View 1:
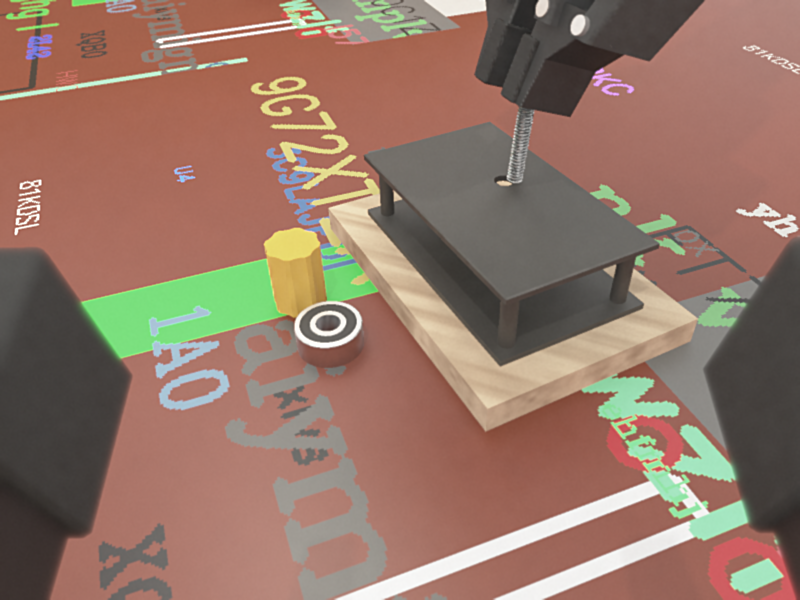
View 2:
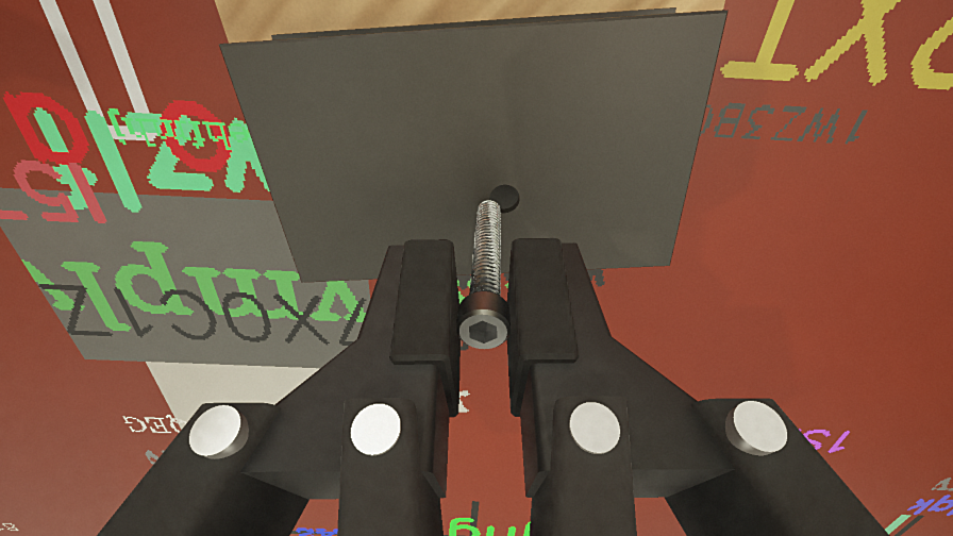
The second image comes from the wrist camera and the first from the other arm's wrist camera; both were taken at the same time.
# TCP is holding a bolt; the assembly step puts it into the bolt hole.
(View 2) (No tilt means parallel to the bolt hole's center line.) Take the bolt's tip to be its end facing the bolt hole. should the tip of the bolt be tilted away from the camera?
yes
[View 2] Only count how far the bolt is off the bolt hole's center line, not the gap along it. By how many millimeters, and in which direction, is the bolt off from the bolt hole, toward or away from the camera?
1 mm away from the camera
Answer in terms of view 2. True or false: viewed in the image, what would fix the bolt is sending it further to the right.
True
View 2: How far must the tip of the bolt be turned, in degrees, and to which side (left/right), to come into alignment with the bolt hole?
3 degrees, left
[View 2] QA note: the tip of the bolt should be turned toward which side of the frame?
Left
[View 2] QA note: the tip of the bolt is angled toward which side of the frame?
Right
